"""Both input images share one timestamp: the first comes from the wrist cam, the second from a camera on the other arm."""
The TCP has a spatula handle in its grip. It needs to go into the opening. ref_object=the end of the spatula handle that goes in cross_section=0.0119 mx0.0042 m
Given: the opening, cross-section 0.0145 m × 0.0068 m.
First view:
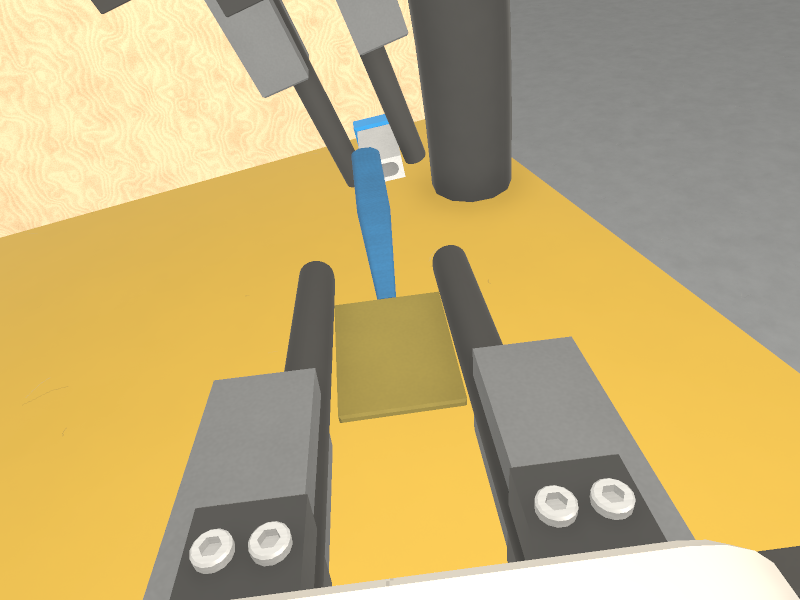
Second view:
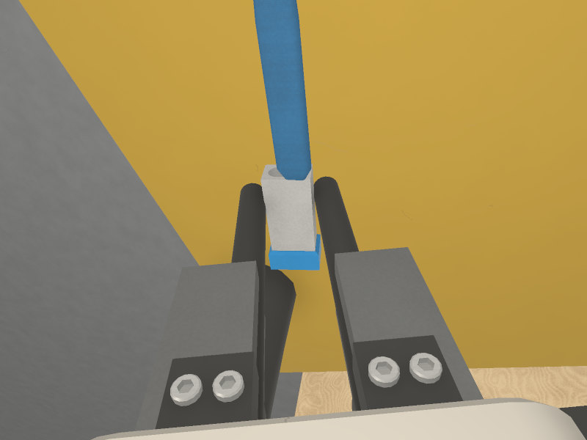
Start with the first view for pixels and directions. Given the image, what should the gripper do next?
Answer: Roll the spatula handle 7° counterclockwise, as seen from its tail end. Shift the spatula handle 7 mm right and 14 mm to the far side. Then guide it straight in.
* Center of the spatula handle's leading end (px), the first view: [364, 150]
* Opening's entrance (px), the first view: [383, 170]
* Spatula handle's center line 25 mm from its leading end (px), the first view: [368, 178]
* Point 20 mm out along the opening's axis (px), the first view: [386, 192]
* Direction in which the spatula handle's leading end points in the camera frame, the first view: [-0.11, -0.65, 0.75]
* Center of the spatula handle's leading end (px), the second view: [295, 178]
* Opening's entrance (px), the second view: [287, 171]
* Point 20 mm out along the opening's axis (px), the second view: [281, 122]
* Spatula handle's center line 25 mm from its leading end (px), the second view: [287, 107]
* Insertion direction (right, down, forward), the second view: [0.08, 0.78, 0.62]
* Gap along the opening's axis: 6 mm
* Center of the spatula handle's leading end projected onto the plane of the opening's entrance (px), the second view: [296, 193]
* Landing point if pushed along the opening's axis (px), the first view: [364, 144]
